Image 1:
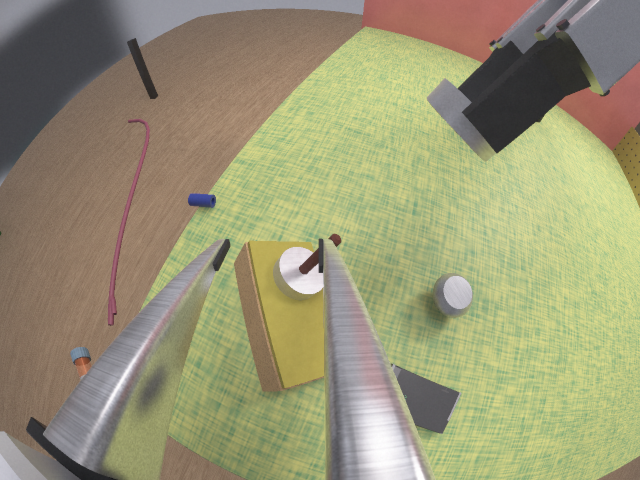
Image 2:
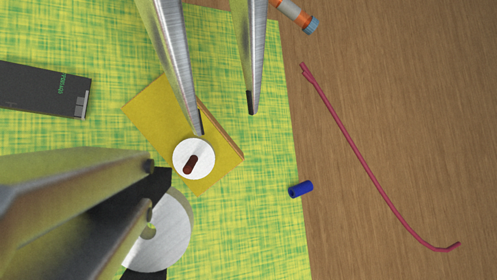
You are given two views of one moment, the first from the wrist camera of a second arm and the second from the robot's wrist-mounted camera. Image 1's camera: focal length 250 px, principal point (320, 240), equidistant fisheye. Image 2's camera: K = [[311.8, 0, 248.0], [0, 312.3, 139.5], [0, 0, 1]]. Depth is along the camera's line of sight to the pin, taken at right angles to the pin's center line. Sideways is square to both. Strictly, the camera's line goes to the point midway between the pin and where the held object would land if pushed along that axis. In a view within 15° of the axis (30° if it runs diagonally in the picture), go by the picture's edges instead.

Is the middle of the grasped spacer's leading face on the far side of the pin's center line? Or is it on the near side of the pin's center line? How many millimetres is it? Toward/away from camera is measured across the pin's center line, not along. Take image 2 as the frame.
3.9 mm to the far side
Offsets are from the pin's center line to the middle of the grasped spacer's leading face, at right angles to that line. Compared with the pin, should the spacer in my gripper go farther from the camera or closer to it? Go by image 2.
It should go closer to the camera.
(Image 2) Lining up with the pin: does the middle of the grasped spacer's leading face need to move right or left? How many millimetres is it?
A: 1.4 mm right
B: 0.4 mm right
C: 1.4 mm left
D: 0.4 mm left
A
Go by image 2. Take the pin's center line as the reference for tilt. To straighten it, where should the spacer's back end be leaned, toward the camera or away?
It should be leaned away from the camera.
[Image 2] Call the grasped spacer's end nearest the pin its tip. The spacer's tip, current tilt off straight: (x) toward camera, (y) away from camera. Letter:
y
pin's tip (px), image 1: (338, 237)
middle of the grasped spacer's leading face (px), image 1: (457, 128)
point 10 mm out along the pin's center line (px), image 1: (347, 227)
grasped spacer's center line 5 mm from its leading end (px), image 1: (465, 121)
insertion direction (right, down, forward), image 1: [-0.51, 0.52, 0.68]
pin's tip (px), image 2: (186, 170)
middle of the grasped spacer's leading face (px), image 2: (154, 220)
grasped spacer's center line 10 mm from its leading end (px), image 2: (148, 228)
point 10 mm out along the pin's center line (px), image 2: (185, 173)
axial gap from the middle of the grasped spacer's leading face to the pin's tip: 89.4 mm
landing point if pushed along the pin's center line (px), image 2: (182, 174)
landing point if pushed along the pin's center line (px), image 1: (343, 237)
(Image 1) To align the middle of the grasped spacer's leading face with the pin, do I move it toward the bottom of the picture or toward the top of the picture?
up
